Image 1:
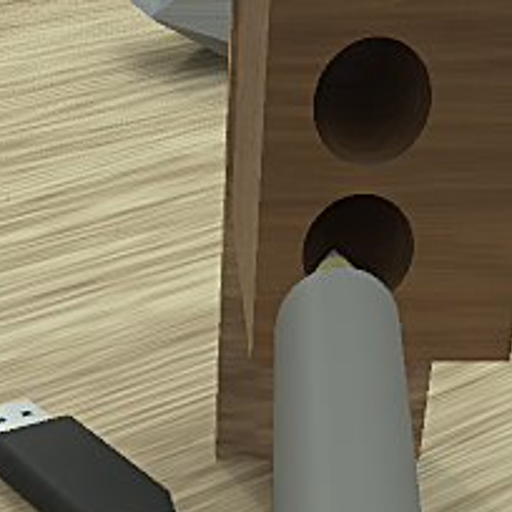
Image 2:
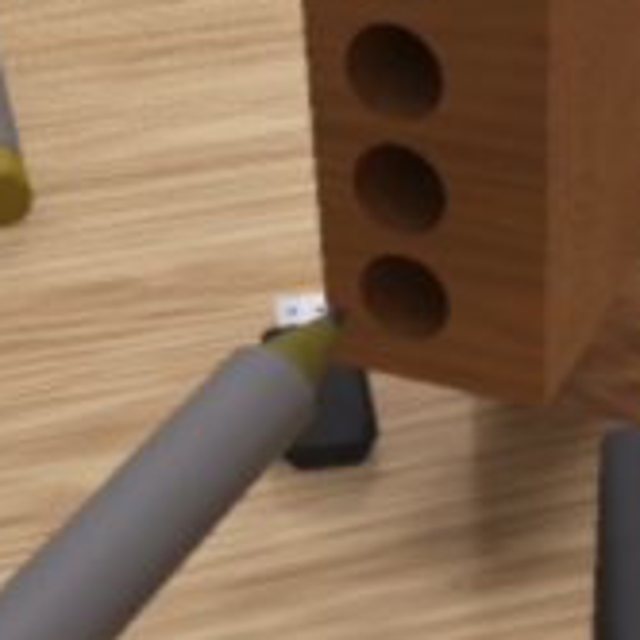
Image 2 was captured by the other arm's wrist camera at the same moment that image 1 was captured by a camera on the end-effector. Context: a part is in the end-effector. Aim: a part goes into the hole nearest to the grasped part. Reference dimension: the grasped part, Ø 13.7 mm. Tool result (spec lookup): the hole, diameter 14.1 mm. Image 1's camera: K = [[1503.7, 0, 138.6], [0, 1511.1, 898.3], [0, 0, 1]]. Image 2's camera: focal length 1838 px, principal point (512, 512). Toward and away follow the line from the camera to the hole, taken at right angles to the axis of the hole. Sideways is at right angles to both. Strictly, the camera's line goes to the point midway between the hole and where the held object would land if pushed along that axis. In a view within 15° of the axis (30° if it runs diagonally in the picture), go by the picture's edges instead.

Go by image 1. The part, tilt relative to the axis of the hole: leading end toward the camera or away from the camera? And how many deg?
toward, 0.9 degrees

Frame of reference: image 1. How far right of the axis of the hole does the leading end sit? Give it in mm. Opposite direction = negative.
-3.0

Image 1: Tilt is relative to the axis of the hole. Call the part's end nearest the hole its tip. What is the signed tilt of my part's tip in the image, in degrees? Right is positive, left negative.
4.7°

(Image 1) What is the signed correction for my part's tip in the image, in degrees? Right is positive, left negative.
-4.7°

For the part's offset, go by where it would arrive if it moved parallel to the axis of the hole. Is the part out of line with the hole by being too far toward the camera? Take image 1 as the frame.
Yes

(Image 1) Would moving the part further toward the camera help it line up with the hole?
No
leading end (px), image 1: (333, 256)
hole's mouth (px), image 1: (358, 252)
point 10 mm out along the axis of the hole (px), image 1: (366, 282)
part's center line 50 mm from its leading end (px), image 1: (343, 468)
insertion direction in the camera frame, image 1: [0.00, -0.68, 0.74]
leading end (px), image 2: (342, 310)
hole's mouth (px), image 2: (404, 297)
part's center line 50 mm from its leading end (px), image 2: (138, 529)
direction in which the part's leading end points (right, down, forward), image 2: [0.43, -0.60, 0.67]
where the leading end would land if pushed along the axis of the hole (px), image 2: (374, 272)
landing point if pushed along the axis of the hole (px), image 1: (325, 225)
